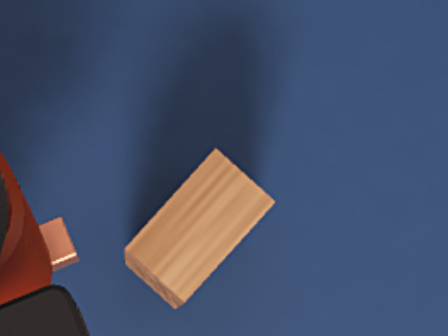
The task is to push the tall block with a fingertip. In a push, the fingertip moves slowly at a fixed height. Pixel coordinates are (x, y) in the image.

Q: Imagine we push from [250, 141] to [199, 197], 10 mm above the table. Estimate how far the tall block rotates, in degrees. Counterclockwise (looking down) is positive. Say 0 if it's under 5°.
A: 11
